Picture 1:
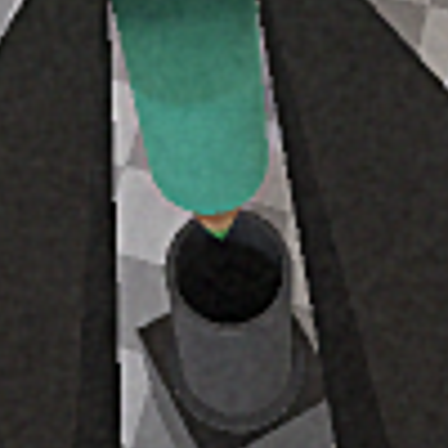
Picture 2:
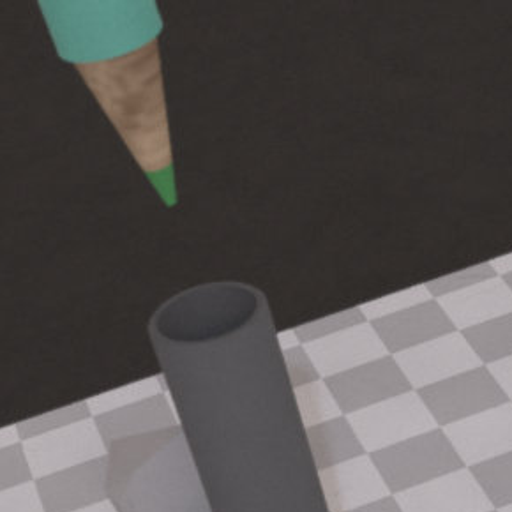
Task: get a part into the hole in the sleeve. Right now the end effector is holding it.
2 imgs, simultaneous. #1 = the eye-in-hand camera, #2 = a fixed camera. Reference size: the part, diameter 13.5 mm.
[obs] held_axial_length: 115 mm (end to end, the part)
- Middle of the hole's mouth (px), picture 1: (228, 268)
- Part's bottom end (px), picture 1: (220, 233)
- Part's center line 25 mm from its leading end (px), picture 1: (207, 150)
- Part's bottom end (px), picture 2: (171, 203)
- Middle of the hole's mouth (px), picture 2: (206, 312)
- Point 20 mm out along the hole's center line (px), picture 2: (166, 186)
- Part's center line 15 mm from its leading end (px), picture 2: (133, 99)
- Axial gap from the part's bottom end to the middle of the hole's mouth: 18.2 mm
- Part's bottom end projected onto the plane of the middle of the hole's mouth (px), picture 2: (208, 317)
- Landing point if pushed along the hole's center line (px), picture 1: (224, 278)
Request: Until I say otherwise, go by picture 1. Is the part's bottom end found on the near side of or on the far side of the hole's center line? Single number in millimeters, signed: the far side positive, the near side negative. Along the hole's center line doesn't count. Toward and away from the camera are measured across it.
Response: -1.3
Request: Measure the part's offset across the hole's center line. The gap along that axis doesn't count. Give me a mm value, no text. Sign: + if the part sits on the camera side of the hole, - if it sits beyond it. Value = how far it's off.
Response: 1.3
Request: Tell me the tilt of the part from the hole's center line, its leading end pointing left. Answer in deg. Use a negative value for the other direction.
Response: -1.4
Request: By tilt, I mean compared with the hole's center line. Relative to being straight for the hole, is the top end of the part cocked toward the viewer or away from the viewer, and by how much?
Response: Away from the viewer, 2.3°
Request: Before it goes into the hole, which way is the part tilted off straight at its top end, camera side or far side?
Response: Far side
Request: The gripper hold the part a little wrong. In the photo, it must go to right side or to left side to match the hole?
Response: Right side
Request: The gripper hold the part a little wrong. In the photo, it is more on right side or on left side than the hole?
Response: Left side
